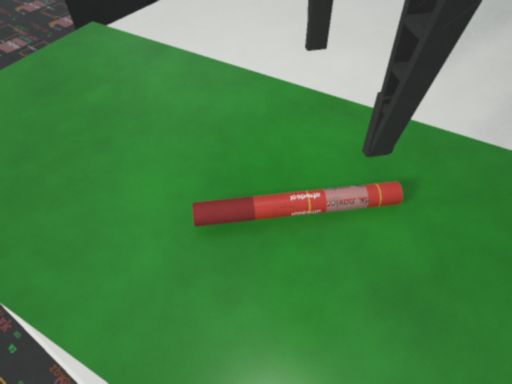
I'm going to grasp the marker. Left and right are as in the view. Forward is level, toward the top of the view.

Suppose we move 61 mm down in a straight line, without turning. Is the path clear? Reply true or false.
true
